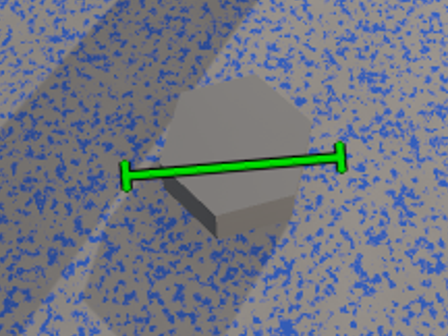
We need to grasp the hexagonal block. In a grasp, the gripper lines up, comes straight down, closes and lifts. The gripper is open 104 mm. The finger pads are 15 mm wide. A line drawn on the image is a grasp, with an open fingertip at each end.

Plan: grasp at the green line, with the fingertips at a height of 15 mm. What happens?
It's held firmly, and lifts cleanly.
